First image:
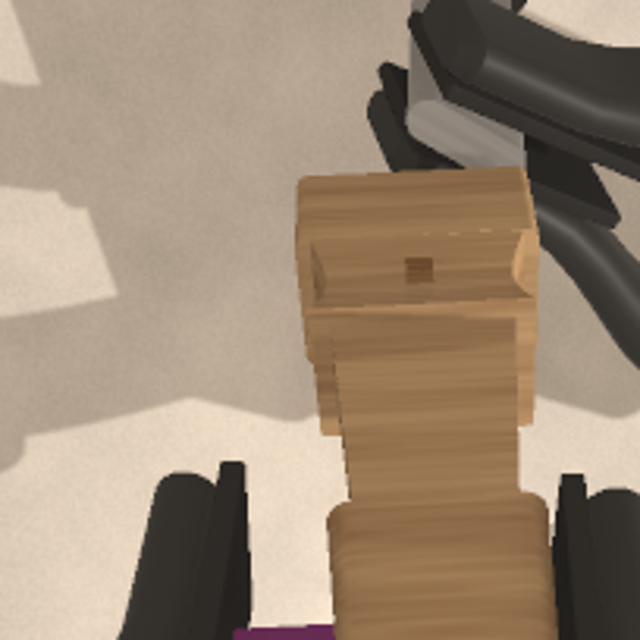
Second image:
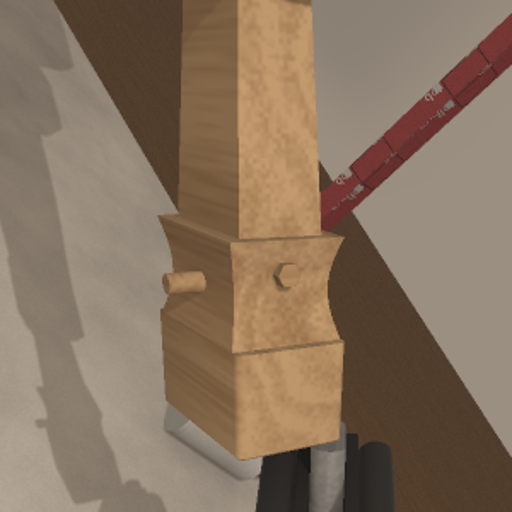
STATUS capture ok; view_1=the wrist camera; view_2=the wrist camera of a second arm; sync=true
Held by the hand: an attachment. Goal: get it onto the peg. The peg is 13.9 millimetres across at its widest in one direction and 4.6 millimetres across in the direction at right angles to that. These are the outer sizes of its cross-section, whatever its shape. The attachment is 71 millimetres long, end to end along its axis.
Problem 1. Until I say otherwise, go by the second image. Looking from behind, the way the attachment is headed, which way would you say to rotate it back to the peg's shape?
Clockwise.
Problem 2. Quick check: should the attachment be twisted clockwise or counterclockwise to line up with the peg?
clockwise
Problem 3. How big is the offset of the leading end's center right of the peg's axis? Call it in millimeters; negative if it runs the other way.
-11.0
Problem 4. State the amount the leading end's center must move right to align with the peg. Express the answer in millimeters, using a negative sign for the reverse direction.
+11.0
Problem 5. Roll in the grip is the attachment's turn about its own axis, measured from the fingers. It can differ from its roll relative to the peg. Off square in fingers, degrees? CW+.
-4°
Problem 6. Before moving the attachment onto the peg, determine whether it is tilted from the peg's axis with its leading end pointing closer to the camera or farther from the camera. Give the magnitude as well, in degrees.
farther, 4 degrees
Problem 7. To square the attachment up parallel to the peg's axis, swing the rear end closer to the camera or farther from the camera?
farther
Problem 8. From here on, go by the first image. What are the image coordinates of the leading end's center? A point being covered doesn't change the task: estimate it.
[414, 232]
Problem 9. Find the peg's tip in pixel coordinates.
[466, 143]
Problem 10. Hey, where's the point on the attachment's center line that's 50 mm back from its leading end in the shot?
[438, 540]
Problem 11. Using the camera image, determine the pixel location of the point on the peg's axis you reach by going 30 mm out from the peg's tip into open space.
[470, 290]
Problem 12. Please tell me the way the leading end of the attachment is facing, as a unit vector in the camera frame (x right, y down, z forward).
[-0.06, -0.68, 0.73]
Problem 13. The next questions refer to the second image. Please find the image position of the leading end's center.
[248, 419]
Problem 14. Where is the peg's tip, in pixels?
[328, 434]
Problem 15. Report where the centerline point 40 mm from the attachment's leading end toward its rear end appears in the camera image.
[245, 93]
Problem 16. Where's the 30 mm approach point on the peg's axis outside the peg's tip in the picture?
[337, 205]
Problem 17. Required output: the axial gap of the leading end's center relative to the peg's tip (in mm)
1.7 mm
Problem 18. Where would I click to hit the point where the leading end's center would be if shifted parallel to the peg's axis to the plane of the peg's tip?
[248, 431]
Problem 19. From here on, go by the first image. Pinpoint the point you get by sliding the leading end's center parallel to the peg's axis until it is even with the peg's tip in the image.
[414, 225]
